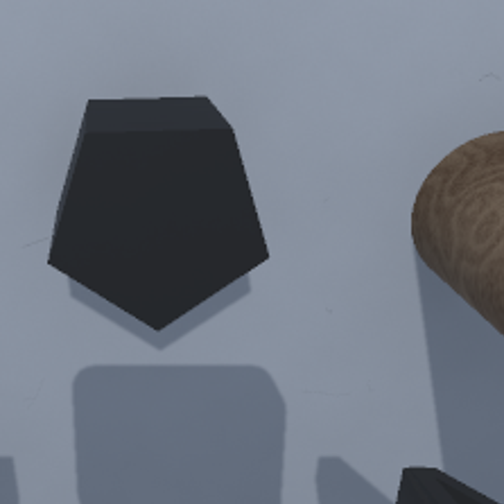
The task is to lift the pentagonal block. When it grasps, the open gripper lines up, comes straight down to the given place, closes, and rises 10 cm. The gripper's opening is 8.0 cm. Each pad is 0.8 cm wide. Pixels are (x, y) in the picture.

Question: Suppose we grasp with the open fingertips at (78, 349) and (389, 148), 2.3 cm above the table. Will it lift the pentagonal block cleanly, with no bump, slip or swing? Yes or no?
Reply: Yes
